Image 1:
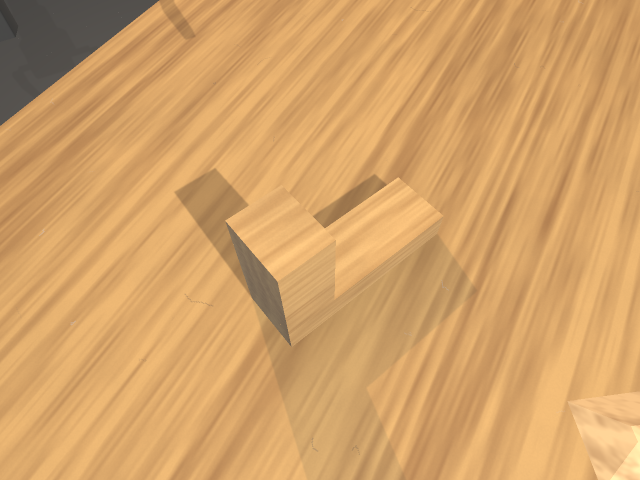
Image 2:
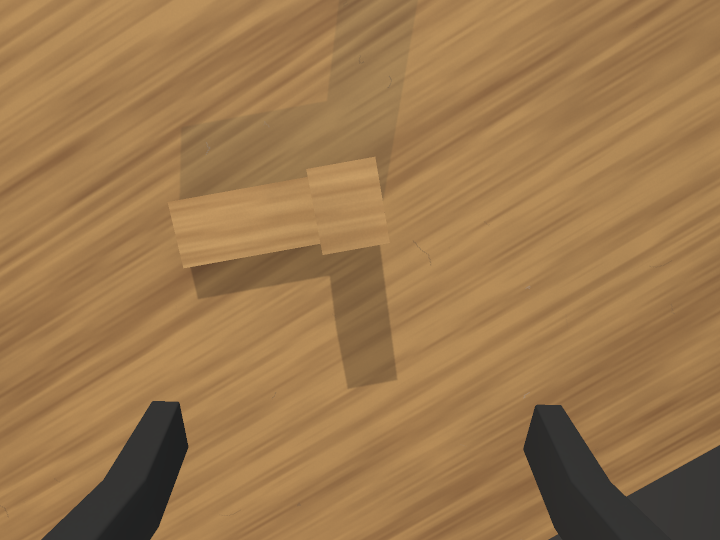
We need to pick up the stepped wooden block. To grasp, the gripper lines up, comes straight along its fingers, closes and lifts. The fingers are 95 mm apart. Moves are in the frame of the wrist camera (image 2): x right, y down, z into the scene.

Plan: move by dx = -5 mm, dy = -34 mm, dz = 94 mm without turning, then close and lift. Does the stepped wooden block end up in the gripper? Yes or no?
No

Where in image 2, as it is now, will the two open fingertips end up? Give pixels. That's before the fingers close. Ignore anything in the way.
(248, 287) and (448, 290)

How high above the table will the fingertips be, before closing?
40 mm
